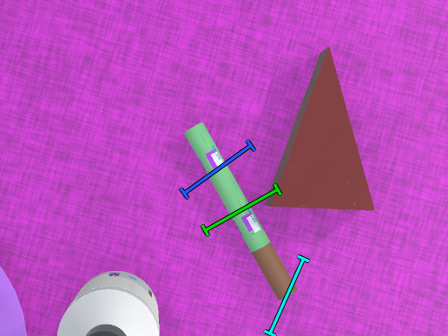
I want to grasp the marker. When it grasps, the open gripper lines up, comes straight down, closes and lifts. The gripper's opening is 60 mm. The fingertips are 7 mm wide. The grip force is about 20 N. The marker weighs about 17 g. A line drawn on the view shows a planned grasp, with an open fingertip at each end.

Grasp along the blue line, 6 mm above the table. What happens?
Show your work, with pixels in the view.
Open fingertips: (184, 193) and (250, 145)
Way in: clear.
The fingers overlap it by 10 mm from their tips.
Width at the pads: 16 mm
Once gripped, the pads press on it about 5° from head-on.
Weight: about 17 g
Center of mass: (240, 211), 35 mm horizontally from the middle of where it's gripped
The pads can hold that.
Answer: It's held firmly, and lifts cleanly.
